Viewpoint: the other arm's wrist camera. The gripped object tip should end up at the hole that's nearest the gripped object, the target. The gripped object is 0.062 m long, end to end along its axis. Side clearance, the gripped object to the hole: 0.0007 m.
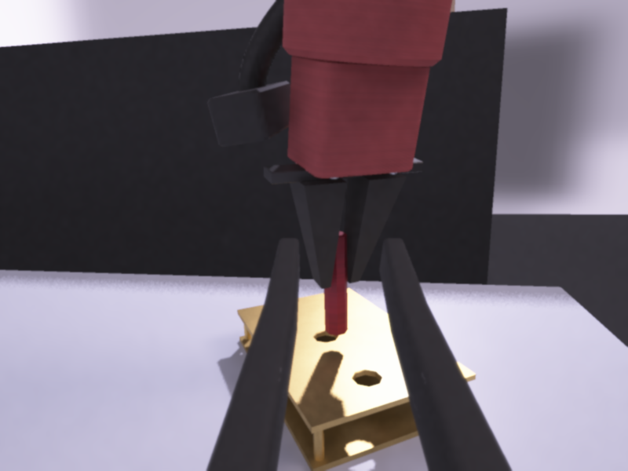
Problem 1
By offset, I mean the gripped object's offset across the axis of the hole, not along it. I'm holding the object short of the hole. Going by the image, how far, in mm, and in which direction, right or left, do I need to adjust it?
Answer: 7 mm, left
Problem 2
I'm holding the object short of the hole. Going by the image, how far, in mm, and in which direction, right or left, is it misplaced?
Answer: 7 mm, right
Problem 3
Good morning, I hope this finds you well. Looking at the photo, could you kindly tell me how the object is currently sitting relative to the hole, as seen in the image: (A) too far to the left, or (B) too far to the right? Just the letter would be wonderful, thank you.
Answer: B
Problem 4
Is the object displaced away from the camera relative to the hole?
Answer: No
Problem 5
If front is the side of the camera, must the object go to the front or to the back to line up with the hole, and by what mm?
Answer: To the back, 12 mm.
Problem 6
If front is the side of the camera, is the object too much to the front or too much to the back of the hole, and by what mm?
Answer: Too much to the front, 12 mm.
